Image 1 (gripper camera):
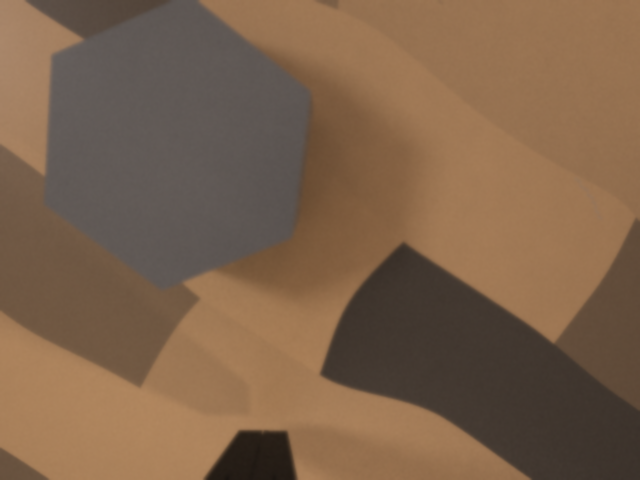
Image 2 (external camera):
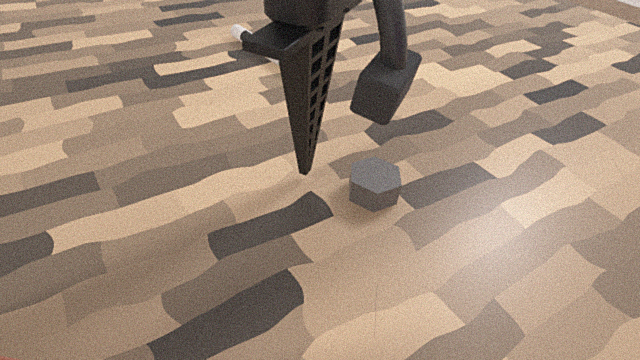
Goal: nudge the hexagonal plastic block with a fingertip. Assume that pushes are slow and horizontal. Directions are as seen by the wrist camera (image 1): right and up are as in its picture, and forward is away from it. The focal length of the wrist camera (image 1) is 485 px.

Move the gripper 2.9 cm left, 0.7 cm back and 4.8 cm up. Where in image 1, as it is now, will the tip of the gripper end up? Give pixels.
[80, 171]

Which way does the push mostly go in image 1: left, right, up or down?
up

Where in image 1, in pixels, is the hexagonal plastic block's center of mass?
[192, 150]

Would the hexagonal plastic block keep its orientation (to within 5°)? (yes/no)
no
